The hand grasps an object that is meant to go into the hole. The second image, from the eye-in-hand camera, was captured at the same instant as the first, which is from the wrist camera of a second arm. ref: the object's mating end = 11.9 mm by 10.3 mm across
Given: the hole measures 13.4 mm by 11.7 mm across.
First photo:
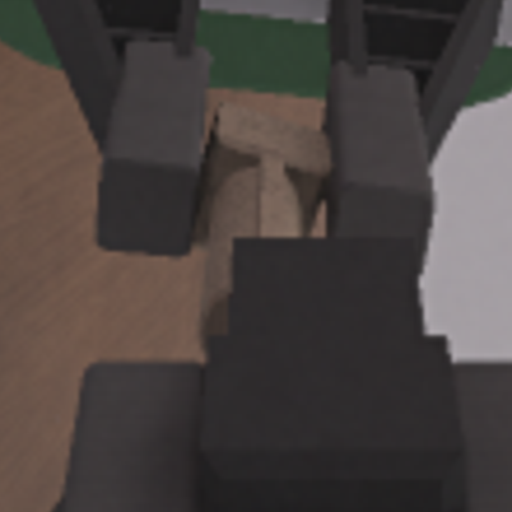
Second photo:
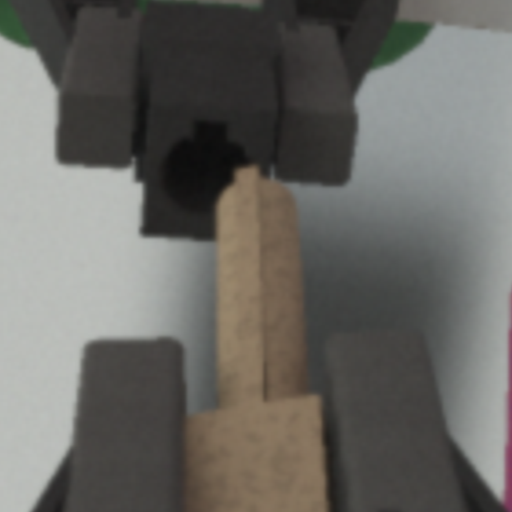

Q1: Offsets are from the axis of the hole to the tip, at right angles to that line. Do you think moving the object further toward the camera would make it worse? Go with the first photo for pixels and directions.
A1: No
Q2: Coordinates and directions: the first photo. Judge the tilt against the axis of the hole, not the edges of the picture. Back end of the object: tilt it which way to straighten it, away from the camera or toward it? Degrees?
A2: Toward the camera, 11°
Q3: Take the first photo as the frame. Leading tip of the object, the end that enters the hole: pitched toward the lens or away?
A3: Toward the lens
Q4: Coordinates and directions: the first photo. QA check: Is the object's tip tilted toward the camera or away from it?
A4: The tip is tilted 11° toward the camera.
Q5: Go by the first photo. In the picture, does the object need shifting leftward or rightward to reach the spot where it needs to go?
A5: It needs shifting rightward.
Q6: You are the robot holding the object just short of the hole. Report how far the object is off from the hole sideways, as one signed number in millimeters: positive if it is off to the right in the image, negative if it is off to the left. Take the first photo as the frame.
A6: -7 mm
